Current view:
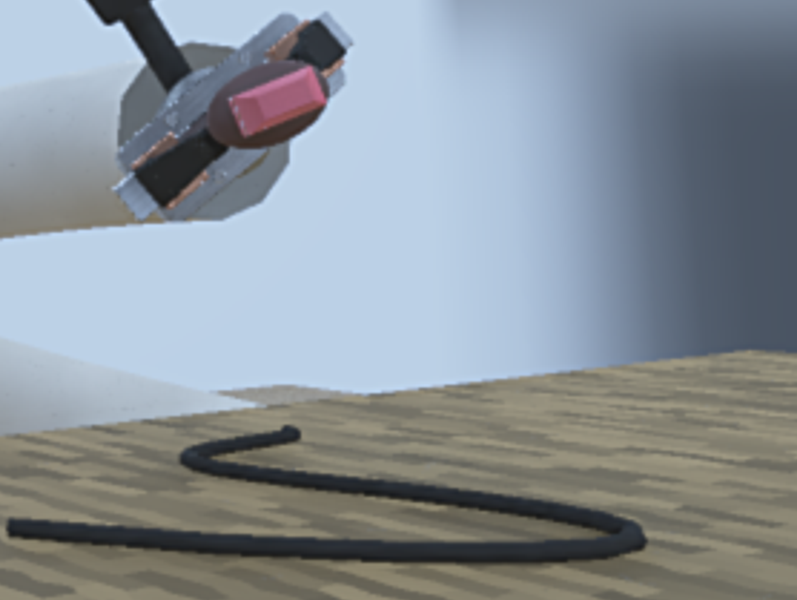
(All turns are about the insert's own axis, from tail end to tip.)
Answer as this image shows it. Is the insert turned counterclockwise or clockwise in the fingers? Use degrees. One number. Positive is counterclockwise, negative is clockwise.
-18
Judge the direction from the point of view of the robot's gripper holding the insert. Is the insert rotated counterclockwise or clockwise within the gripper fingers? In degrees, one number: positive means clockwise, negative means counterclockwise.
-18
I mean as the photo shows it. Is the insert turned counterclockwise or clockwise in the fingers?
Clockwise
